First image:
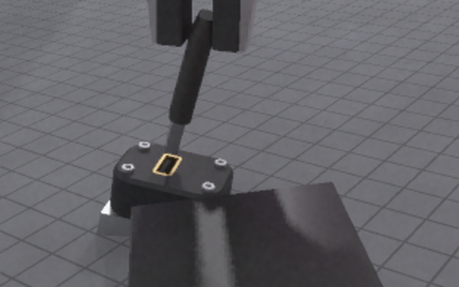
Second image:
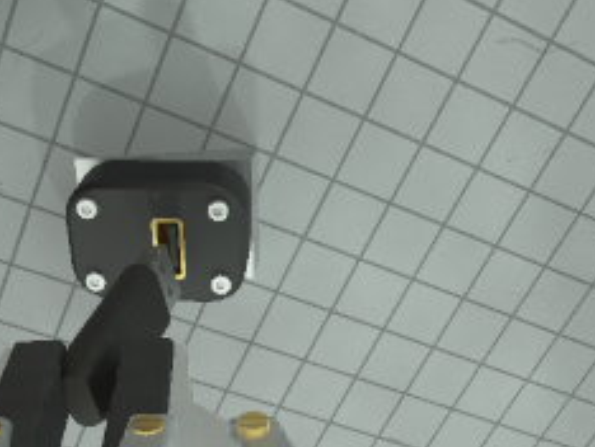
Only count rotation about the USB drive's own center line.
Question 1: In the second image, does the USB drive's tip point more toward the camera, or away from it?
Away

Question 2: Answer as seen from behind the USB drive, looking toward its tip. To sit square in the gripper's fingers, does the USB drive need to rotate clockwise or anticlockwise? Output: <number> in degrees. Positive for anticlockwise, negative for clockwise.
-13

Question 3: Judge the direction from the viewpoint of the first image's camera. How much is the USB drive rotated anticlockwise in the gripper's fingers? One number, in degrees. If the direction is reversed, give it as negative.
13
